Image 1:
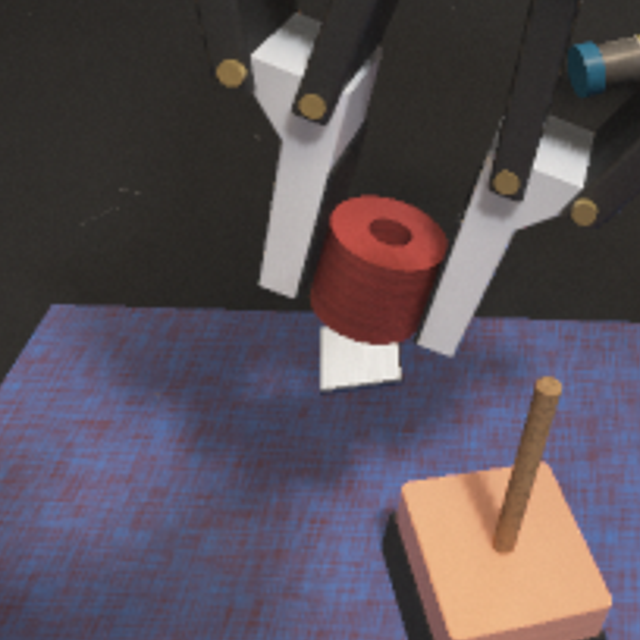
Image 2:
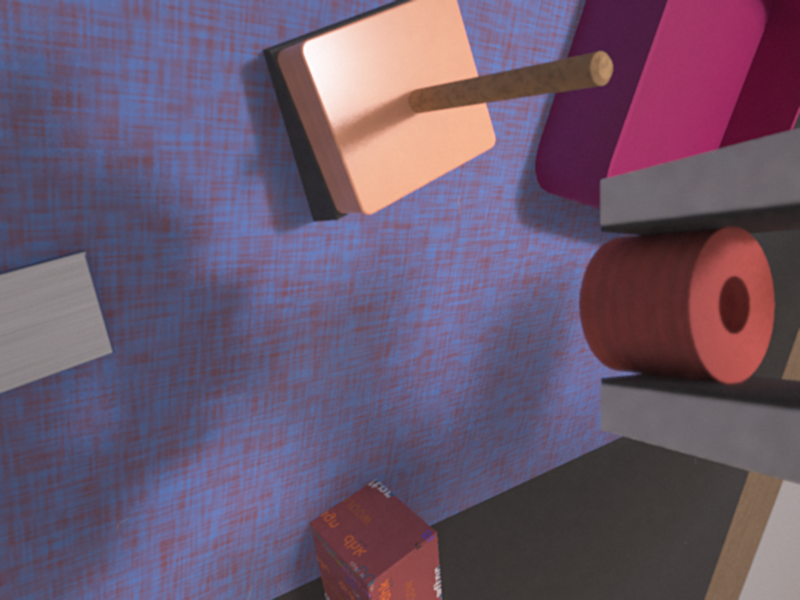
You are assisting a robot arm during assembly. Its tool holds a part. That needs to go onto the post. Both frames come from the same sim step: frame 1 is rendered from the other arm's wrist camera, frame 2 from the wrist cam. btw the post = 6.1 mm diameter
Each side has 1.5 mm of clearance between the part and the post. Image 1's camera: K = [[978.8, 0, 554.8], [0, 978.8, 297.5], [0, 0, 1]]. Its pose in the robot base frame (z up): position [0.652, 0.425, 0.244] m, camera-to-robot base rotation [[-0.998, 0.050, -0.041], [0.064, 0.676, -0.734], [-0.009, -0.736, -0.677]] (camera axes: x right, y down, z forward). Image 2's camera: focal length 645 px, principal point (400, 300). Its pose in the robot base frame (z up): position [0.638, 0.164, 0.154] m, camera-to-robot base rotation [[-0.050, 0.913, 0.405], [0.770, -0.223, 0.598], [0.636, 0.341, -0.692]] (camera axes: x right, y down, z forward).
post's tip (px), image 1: (550, 382)
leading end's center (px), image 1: (366, 306)
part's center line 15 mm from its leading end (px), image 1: (383, 253)
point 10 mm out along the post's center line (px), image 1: (559, 349)
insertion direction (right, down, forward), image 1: [-0.21, 0.77, 0.60]
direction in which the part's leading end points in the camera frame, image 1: [-0.35, 0.75, 0.57]
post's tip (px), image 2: (605, 67)
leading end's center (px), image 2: (623, 304)
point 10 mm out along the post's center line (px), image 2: (653, 59)
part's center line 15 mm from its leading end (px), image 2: (700, 304)
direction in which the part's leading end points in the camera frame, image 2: [-0.56, 0.00, 0.83]
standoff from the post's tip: 9.1 mm
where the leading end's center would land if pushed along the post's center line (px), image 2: (583, 297)
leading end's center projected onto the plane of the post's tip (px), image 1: (362, 338)

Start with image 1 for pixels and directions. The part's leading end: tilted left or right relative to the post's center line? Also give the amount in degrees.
8.2° left

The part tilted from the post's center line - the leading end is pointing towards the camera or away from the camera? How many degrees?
1.0° towards

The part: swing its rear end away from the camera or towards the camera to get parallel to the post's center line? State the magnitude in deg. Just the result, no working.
1.0° towards

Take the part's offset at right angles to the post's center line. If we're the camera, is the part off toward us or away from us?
away from us

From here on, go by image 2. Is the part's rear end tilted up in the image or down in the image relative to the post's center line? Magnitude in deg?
8.2° up

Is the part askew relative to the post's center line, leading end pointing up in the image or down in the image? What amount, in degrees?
8.2° down
